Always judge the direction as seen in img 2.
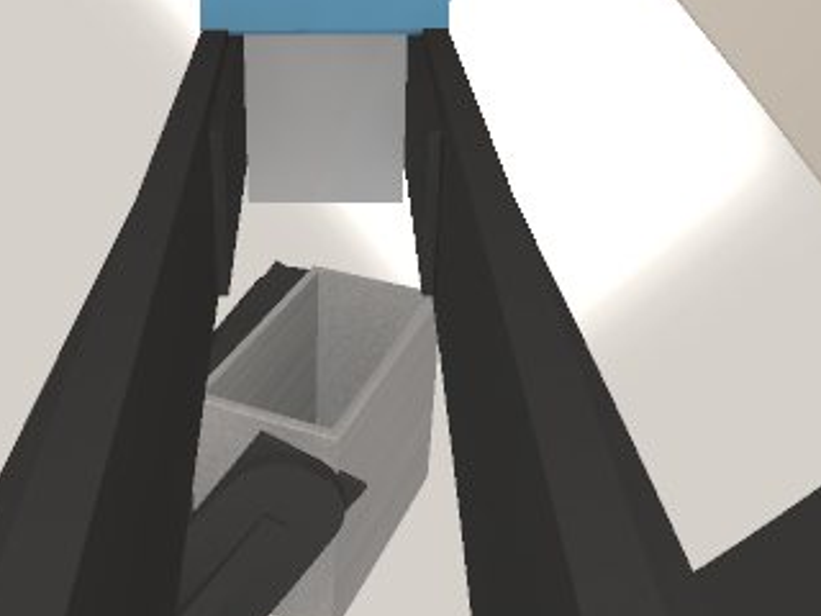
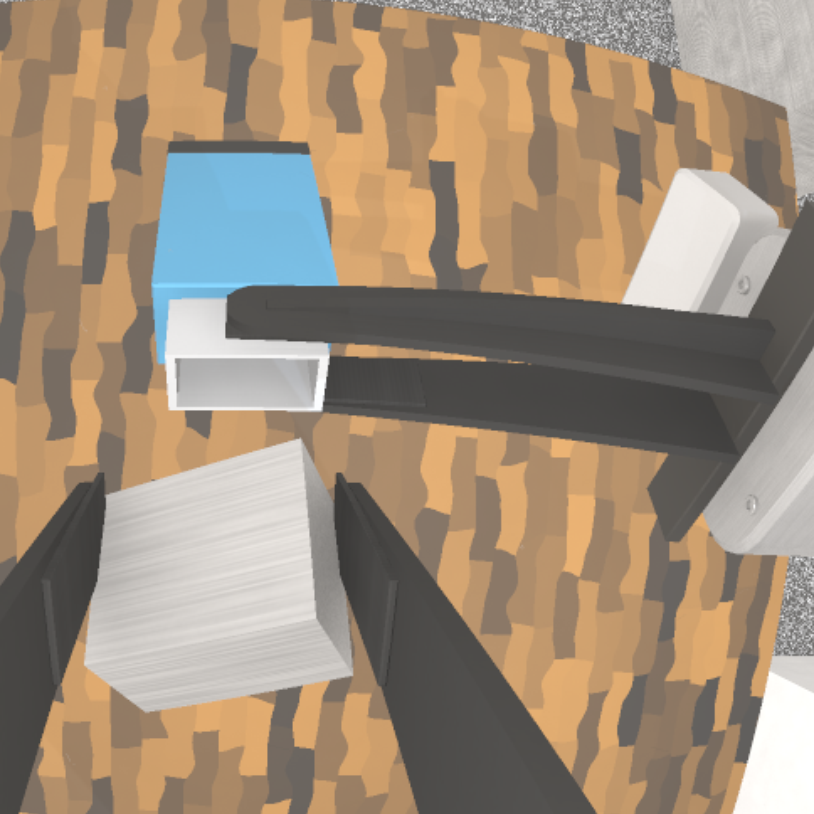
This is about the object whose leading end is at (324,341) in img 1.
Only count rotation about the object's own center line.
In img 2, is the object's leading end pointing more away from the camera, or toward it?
Away
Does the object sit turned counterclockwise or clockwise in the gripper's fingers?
Counterclockwise
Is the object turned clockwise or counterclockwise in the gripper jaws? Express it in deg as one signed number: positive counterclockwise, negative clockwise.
24
